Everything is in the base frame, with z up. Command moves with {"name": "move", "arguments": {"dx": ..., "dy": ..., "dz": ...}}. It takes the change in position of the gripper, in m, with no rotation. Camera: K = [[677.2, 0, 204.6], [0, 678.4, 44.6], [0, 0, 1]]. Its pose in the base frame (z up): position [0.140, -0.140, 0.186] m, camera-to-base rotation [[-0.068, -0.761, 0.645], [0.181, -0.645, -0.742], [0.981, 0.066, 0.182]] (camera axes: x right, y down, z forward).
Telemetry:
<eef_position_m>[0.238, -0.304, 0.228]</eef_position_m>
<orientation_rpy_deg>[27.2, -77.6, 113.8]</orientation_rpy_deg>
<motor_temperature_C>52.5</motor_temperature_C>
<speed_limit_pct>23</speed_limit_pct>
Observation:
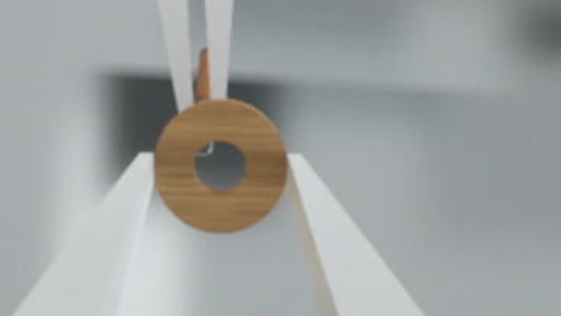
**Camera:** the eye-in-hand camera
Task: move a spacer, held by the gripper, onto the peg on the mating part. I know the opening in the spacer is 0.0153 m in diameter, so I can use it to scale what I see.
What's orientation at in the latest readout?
[27.2, -77.6, 113.8]
